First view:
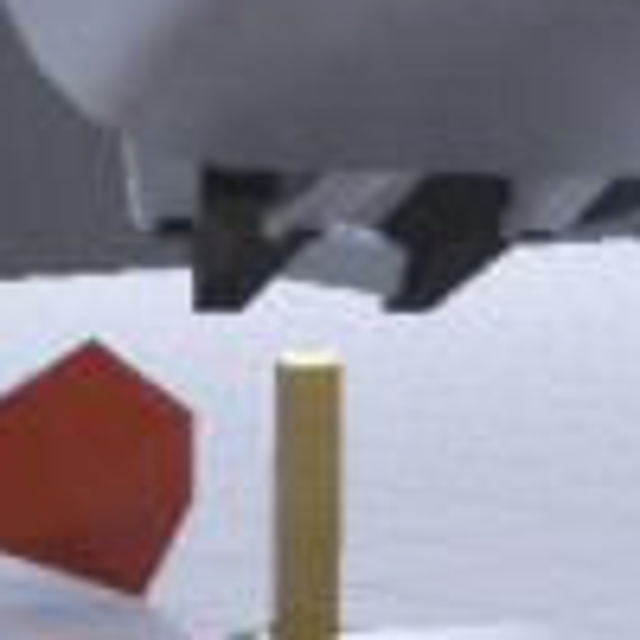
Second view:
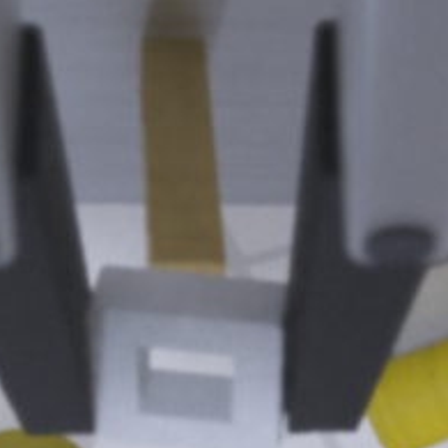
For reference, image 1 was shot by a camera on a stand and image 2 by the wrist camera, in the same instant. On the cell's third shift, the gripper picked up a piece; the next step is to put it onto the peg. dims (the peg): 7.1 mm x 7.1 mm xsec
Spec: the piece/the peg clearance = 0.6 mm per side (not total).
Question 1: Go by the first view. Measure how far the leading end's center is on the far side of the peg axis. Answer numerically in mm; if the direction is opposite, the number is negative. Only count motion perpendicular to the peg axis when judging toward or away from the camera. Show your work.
The first view: leading end at (315, 277), peg at (309, 358)
The second view: leading end at (195, 339), peg at (187, 291)
Let g be the gap along the axis, d the offset away from the first view's camera, and s the offset to the right in the first view
s ≈ 0.6 mm
In the first view it looks 9.4 mm out along the axis: 0.98 g + 0.19 d = 9.4
In the second view it looks 4.4 mm out along the axis: 0.67 g + 0.71 d - 0.22 s = 4.4
Solving: g = 10.2 mm, d = -3.3 mm
So: -3.3

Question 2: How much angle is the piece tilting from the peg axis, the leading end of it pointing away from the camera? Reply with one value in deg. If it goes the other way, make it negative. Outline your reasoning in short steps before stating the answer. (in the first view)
If it were straight, the piece would be seen about 80° from end-on
It's seen about 84° from end-on
Its tail end leans 84 - 80 = 4° further from the camera, so its leading end points nearer to the camera
So: -4

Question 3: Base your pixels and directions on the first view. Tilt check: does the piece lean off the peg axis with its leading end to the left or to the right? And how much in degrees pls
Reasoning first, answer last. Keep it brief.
Leading end at (315, 277)
10 mm back along its center line: (333, 194)
If it were straight, that would be at (316, 193)
The difference has a component of 16.3 px to the right
At about 8.25 px/mm, that's 16.3 / 8.25 = 2.0 mm
Its tail end leans asin(2.0 / 10) = 12° that way, so its leading end points to the left
So: Left, 12 deg

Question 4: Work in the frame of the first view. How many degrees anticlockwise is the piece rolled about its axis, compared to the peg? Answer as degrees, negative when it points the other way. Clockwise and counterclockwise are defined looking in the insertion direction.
4
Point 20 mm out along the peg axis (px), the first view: (312, 190)
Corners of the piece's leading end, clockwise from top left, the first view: (234, 255), (361, 277), (398, 300), (267, 277)
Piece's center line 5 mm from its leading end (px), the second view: (186, 379)
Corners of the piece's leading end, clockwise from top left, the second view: (99, 261), (290, 279), (285, 412), (109, 394)
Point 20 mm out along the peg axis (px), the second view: (197, 446)
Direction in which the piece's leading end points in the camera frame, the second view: [0.16, -0.69, 0.70]
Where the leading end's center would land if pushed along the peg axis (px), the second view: (190, 264)
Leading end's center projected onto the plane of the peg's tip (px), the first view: (314, 363)
